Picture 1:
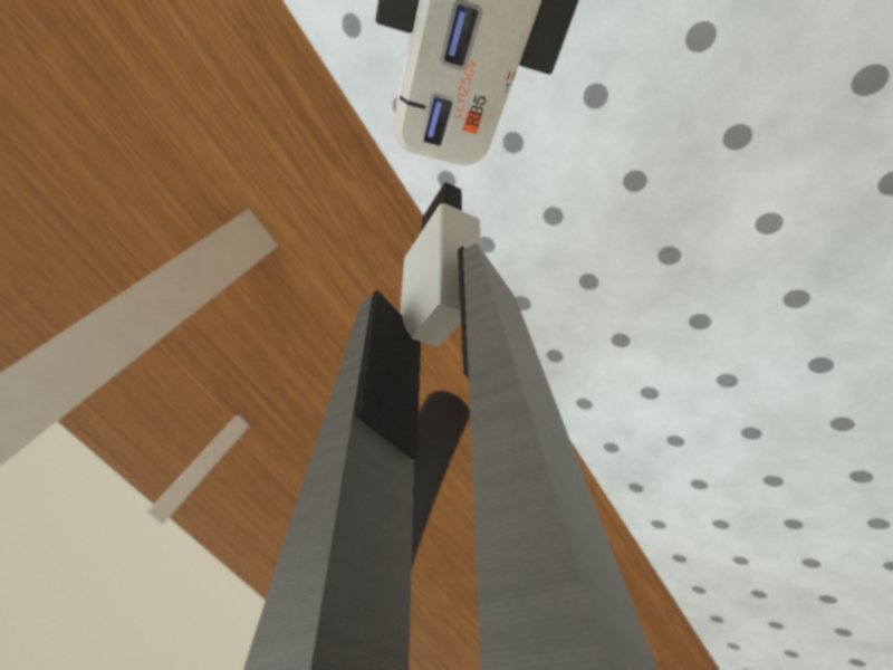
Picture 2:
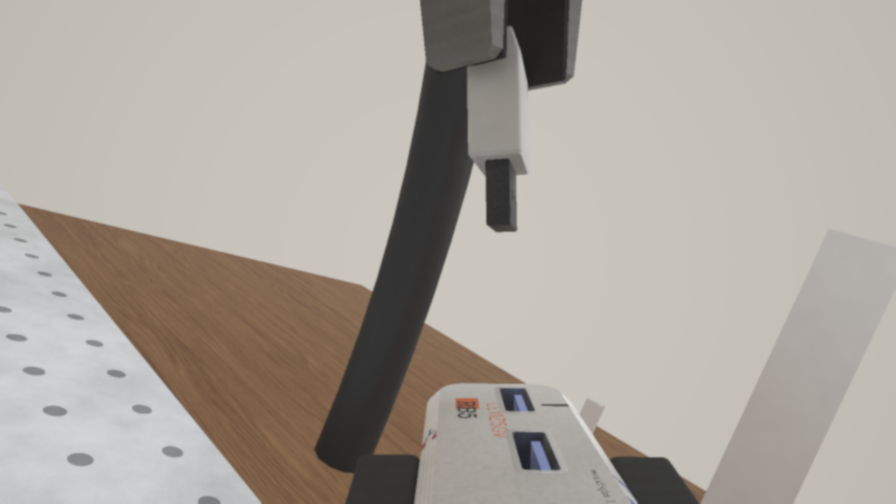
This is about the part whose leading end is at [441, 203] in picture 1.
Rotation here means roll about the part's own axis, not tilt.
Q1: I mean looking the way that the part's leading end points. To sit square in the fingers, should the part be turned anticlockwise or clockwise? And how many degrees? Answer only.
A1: 30° clockwise
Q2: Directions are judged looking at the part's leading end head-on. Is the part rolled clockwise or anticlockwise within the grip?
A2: clockwise
